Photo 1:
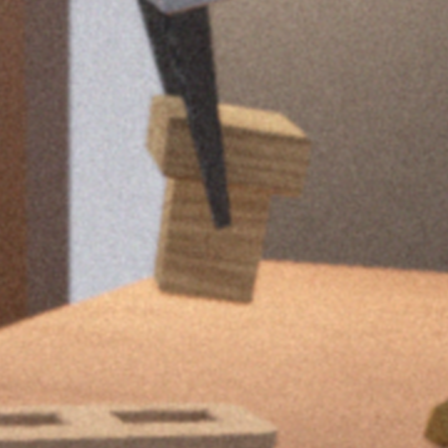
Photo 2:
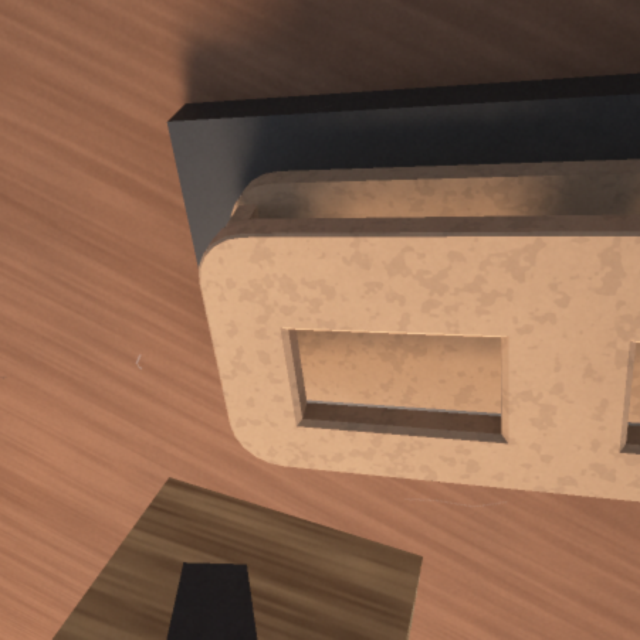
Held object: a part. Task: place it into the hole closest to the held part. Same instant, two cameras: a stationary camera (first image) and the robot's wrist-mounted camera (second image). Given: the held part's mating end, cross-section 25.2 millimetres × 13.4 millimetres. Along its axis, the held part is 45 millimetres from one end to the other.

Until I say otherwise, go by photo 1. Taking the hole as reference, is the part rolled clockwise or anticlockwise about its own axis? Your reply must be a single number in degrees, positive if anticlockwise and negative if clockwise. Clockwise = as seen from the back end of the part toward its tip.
-9

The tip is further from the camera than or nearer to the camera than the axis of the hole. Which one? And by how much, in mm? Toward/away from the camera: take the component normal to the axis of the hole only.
3 mm nearer

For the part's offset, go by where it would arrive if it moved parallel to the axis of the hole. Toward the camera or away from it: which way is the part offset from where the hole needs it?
Toward

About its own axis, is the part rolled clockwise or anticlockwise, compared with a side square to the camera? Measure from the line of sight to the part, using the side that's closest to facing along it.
anticlockwise

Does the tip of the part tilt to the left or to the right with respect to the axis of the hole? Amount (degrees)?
7 degrees left

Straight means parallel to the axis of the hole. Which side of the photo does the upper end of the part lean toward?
The right.

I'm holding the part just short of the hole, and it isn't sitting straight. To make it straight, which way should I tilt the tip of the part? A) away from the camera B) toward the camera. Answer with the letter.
B

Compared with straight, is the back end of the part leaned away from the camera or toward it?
Toward the camera
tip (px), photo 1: [201, 294]
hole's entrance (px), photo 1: [167, 416]
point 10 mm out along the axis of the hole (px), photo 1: [168, 379]
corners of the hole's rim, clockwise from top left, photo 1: [110, 411], [206, 409], [225, 421], [126, 423]
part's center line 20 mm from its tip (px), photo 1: [213, 217]
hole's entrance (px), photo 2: [393, 385]
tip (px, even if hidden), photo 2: [287, 559]
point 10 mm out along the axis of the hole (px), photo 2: [385, 437]
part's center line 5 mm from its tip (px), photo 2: [271, 598]
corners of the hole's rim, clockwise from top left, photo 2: [286, 332], [501, 341], [501, 438], [301, 422]
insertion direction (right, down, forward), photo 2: [0.28, -0.47, 0.84]
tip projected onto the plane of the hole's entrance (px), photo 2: [341, 352]
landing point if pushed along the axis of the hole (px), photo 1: [196, 419]

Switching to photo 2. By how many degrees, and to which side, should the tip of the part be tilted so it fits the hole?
6° to the left

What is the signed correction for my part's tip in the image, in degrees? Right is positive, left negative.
-6°
